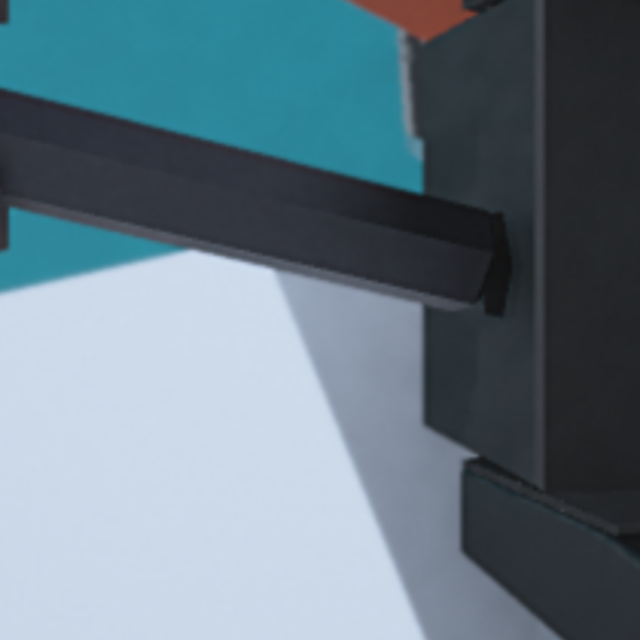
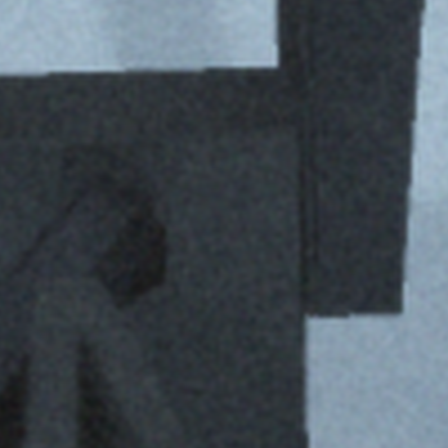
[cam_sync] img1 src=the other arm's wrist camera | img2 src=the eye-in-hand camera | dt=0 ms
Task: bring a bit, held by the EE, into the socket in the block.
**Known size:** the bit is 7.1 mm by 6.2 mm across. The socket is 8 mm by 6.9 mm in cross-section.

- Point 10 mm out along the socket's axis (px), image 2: x=118, y=311
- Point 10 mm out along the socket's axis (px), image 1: x=346, y=265
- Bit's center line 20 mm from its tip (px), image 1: x=175, y=189
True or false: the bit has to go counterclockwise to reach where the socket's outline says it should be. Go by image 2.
False.
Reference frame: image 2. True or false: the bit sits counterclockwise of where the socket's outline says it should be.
True.
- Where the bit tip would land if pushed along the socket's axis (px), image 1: x=509, y=263
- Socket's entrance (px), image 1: x=494, y=264
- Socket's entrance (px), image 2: x=117, y=255
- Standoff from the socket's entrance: 2.2 mm
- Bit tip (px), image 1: x=476, y=263
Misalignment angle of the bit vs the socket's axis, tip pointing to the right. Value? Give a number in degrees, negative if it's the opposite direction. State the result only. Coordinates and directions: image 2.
13
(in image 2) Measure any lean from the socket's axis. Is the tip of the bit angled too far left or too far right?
Too far right
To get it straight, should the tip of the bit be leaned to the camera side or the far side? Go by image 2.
Lean it 4° to the camera side.
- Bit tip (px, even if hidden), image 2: x=114, y=221
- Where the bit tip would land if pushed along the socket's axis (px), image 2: x=113, y=210
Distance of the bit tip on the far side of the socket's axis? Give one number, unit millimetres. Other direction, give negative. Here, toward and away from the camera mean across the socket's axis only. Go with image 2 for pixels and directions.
-3.4
